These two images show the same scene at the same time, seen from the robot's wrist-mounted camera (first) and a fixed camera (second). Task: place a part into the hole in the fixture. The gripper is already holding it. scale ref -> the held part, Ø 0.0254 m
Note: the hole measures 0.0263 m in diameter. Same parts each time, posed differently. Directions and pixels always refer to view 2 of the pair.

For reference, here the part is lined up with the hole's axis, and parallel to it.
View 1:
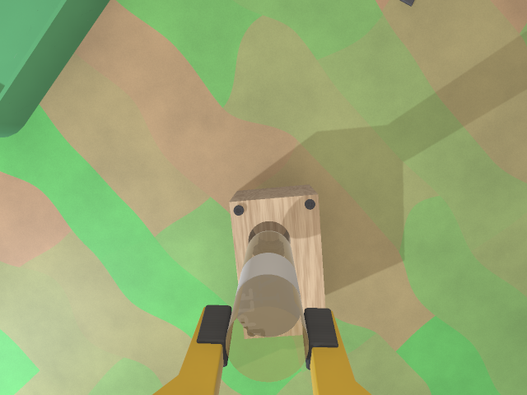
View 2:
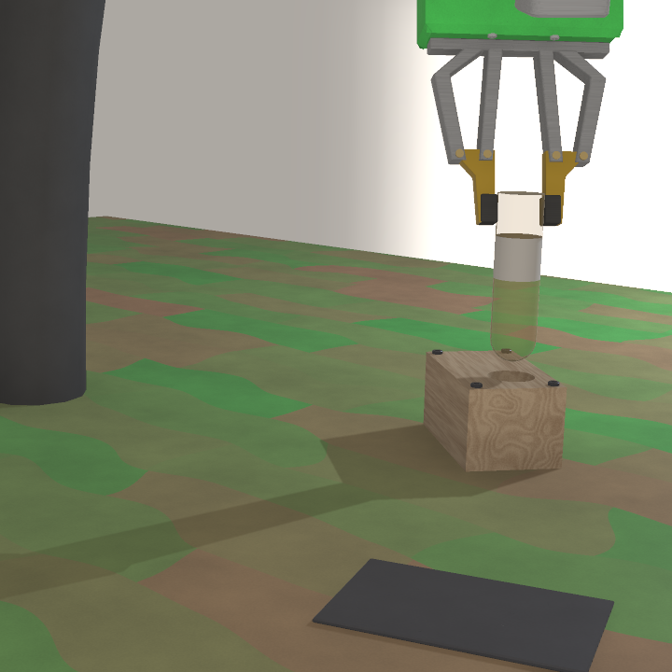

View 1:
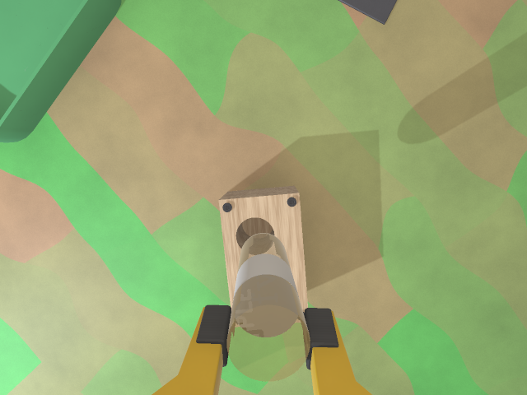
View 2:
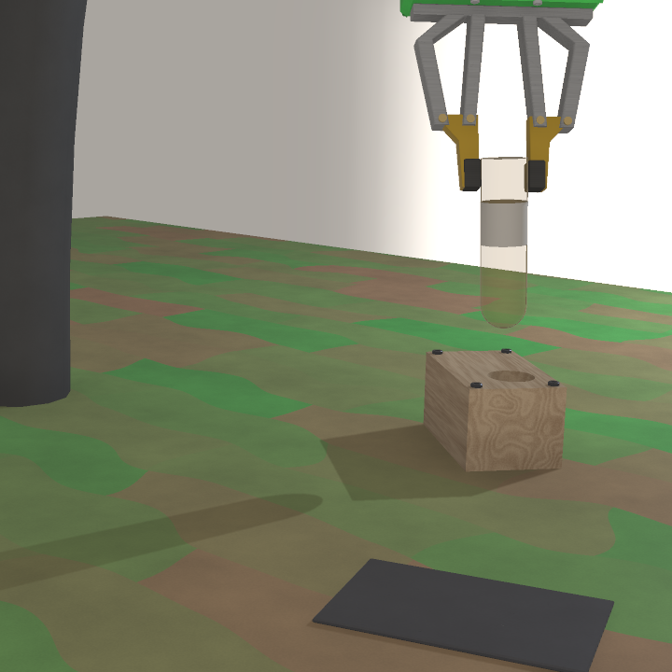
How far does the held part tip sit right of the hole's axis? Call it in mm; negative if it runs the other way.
-6
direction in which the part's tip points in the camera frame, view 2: [0.02, 0.98, 0.20]

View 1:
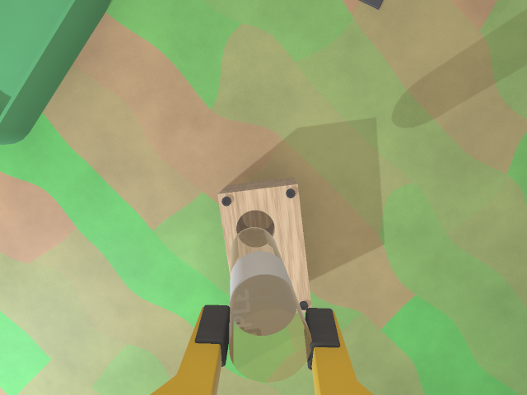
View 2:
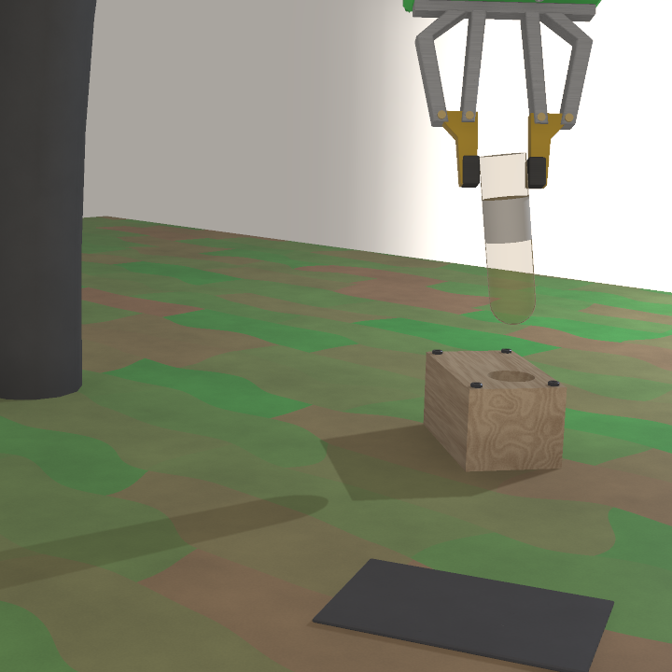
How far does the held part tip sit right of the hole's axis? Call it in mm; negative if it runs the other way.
0
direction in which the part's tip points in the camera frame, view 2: [0.10, 0.98, 0.17]
